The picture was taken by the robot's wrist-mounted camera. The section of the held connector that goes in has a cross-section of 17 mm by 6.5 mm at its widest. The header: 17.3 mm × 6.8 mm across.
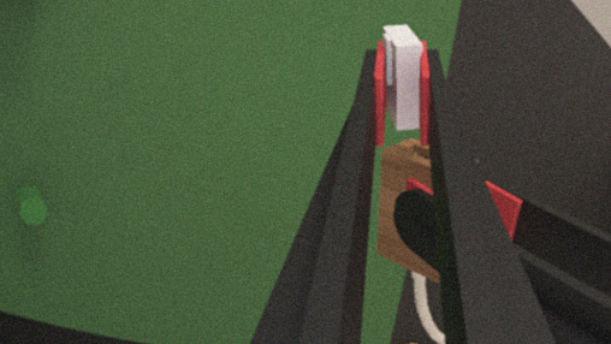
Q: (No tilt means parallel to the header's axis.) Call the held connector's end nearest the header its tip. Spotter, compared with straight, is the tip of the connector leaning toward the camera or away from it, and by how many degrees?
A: Away from the camera, 8°
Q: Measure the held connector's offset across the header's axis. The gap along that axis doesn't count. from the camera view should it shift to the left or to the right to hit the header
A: to the right
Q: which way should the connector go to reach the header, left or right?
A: right
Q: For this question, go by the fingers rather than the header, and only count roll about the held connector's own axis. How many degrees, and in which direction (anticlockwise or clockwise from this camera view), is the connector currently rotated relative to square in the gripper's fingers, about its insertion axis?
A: 12°, anticlockwise
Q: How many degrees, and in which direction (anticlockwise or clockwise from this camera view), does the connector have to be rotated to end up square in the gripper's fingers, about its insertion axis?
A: 12°, clockwise
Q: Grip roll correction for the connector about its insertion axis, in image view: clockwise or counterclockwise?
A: clockwise
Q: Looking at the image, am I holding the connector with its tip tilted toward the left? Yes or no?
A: No
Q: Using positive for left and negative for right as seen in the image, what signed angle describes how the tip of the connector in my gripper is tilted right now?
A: -3°
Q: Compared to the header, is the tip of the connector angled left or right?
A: Right.
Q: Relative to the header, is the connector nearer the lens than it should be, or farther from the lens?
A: Nearer
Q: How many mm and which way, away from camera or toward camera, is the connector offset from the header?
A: 3 mm toward the camera.
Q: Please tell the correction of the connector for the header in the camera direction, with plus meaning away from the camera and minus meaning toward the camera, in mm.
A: +3 mm
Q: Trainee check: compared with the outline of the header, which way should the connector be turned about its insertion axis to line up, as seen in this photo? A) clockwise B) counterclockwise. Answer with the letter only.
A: B
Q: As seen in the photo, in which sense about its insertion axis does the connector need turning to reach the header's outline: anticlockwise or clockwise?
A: anticlockwise
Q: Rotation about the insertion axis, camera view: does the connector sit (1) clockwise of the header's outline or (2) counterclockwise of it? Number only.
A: 1
